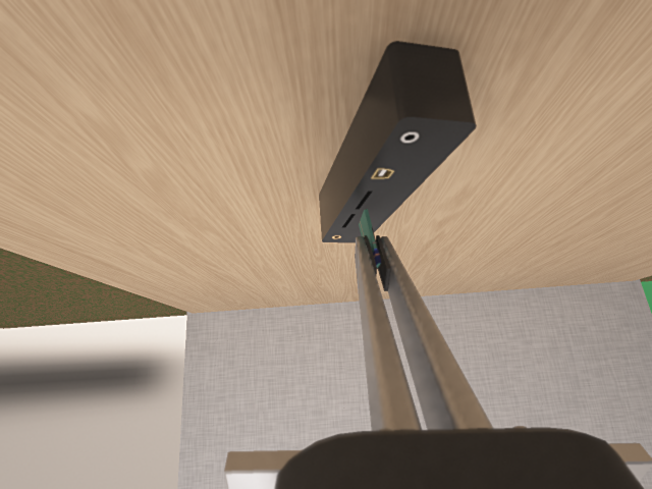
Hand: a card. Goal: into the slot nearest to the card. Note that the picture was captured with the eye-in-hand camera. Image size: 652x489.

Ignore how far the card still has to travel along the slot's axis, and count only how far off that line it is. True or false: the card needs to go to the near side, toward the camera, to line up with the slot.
True
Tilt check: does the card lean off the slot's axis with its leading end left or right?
left
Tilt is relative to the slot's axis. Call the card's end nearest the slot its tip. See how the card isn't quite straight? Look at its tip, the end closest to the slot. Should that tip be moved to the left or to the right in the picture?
Right
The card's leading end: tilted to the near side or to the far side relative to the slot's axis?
near side
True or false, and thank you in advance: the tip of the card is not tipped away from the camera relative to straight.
True
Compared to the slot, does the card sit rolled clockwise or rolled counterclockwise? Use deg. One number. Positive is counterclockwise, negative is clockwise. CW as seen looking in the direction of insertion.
11
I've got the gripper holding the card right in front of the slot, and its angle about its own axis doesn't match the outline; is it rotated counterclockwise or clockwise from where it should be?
It's rotated 11° counterclockwise from where it should be.
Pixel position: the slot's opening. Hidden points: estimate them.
(363, 200)
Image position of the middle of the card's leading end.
(362, 216)
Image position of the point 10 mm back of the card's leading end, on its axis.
(366, 232)
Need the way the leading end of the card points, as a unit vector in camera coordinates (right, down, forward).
[-0.20, -0.94, 0.29]
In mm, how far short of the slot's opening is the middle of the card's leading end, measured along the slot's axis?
8.6 mm
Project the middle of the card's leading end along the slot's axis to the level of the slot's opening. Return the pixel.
(361, 203)
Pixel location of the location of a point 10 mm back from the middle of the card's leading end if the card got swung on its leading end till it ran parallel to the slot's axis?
(364, 232)
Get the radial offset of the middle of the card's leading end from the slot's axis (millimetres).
4.0 mm
